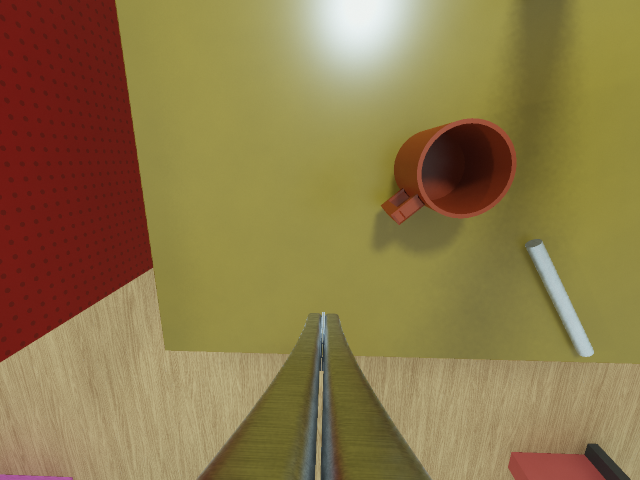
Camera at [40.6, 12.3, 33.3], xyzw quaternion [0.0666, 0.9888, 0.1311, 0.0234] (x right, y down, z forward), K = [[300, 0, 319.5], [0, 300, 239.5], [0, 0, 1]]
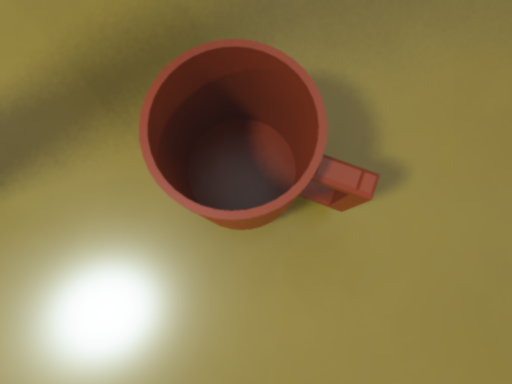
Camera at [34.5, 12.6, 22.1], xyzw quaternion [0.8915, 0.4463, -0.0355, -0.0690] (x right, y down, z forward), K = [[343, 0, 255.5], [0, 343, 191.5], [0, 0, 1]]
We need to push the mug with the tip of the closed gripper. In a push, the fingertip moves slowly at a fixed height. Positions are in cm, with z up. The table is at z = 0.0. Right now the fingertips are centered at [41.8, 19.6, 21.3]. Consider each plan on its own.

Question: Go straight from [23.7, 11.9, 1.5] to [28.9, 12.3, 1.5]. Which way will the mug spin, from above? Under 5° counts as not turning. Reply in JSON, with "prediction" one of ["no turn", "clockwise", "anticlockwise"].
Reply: {"prediction": "anticlockwise"}

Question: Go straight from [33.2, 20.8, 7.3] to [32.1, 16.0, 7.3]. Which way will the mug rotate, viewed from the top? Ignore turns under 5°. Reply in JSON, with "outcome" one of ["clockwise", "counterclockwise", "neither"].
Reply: {"outcome": "clockwise"}

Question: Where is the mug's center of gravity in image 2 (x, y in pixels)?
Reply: [249, 160]

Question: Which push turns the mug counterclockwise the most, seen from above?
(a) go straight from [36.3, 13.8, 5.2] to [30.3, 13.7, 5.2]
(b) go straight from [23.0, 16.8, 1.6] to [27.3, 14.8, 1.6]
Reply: (b)

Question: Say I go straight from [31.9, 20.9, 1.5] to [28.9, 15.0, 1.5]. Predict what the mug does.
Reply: It slides, and turns counterclockwise by about 25° (seen from above).

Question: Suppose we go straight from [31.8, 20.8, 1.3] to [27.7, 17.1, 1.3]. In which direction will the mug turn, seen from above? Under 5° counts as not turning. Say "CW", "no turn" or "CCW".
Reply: CCW

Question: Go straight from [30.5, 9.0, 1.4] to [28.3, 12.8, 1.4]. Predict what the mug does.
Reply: It slides, and turns clockwise by about 35° (seen from above).

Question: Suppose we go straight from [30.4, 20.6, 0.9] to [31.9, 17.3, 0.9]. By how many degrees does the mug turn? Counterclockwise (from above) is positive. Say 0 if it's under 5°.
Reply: -18
